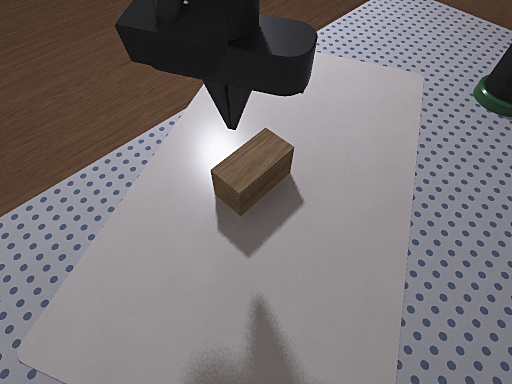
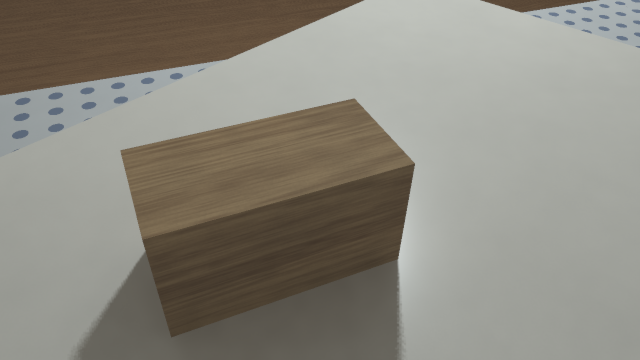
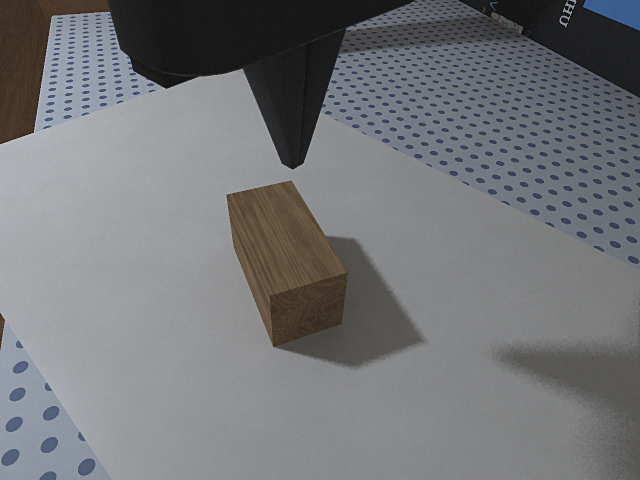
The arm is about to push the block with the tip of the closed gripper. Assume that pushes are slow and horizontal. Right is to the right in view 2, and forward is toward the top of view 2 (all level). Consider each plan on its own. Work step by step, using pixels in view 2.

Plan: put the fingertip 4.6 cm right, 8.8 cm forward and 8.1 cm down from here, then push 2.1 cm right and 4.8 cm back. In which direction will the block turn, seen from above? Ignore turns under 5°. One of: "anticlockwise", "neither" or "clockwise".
Center of mass: [269, 208]
Path: [317, 78] to [366, 134]
Looking along the push, its line passes 4.9 cm left of the center of mass.
Pushing on the left turns it clockwise.
Answer: clockwise

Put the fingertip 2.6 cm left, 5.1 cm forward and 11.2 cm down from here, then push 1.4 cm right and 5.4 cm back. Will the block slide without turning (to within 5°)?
Center of mass: [269, 208]
Path: [168, 169] to [174, 253]
Looking along the push, its line passes 4.0 cm right of the center of mass.
Pushing on the right turns it counterclockwise.
Answer: No

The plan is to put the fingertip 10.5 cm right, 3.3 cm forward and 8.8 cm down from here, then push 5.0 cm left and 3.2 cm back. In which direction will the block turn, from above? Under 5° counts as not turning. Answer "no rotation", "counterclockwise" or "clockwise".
Center of mass: [269, 208]
Path: [453, 159] to [341, 208]
Looking along the push, its line passes 2.3 cm left of the center of mass.
Pushing on the left turns it clockwise.
Answer: clockwise
